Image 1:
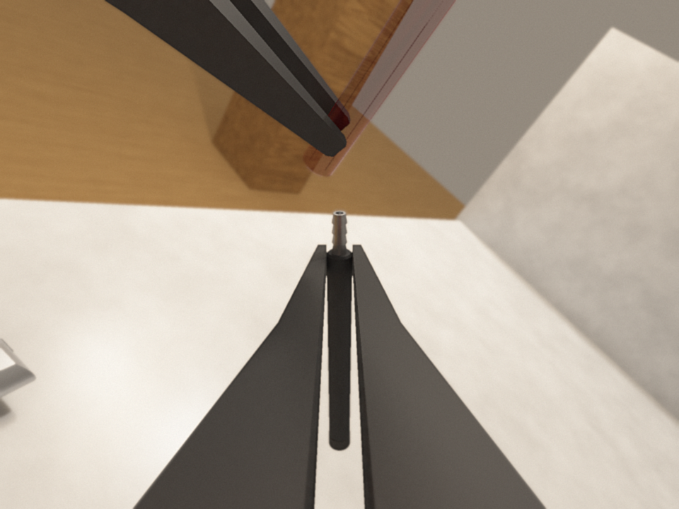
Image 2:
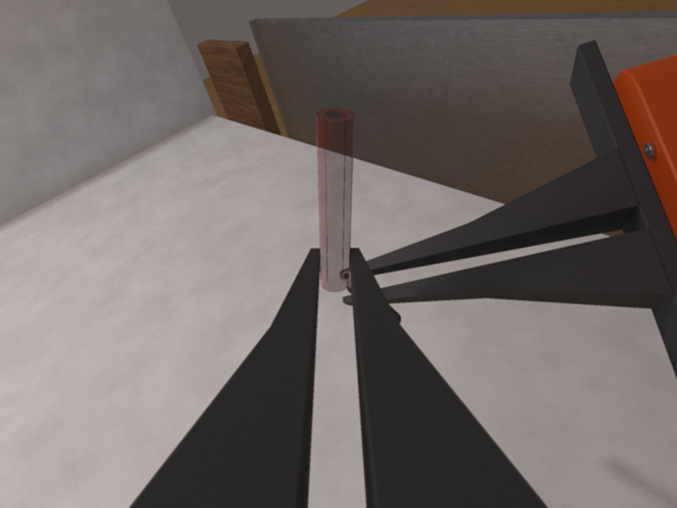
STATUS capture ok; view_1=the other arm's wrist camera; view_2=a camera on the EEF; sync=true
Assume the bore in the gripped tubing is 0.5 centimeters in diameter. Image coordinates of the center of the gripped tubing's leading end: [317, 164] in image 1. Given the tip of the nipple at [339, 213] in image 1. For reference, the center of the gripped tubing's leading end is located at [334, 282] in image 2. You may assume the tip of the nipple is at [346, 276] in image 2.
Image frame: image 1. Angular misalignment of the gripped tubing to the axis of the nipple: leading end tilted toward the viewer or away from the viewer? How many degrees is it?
22 deg away

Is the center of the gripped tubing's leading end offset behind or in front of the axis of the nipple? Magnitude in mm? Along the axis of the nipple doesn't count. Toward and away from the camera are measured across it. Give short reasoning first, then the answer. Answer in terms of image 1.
Image 1: leading end at [317, 164], nipple at [339, 213]
Image 2: leading end at [334, 282], nipple at [346, 276]
Let g be the gap along the axis, d the offset away from image 1's camera, and s the offset to the right in image 1
s ≈ -5.7 mm
In image 1 it looks 12.7 mm out along the axis: 0.93 g + 0.37 d + 0.01 s = 12.7
In image 2 it looks 4.1 mm across the axis (down is positive): 0.8 d - 0.6 s = 4.1
Solving: g = 13.4 mm, d = 0.8 mm
=> 0.8 mm behind

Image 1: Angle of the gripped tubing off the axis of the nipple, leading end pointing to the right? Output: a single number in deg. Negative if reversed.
-30
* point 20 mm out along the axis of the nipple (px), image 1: [339, 140]
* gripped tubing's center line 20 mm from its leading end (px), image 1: [357, 104]
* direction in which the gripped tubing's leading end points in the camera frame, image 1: [-0.50, 0.57, 0.65]
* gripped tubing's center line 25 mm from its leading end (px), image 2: [335, 217]
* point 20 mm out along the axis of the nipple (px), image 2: [328, 259]
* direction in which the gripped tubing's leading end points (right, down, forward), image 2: [-0.01, 0.78, 0.63]
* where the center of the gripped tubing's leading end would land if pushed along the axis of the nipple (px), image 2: [346, 292]
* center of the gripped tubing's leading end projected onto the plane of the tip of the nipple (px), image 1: [318, 212]
